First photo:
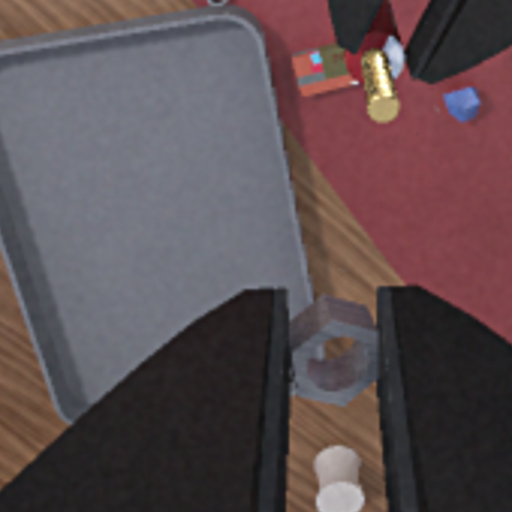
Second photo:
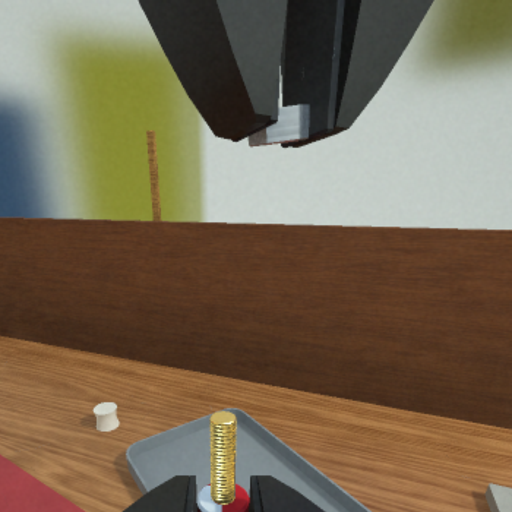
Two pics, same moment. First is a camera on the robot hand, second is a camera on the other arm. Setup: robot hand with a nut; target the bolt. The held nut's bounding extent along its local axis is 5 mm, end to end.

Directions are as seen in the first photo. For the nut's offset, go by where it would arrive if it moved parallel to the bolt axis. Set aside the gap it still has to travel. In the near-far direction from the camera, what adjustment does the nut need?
Move it farther from the camera.
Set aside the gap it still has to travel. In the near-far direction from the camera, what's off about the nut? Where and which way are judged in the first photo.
It's too near the camera.
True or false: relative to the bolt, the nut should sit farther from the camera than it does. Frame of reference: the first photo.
True
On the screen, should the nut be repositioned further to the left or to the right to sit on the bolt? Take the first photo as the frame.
It should be repositioned further to the right.
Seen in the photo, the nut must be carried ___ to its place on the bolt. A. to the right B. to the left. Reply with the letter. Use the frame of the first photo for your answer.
A
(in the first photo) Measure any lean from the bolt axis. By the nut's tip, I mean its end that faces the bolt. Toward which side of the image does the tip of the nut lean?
Left
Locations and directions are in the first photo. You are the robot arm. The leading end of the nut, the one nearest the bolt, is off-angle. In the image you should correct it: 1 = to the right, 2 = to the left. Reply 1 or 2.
1
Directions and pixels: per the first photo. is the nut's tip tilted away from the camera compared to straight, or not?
yes
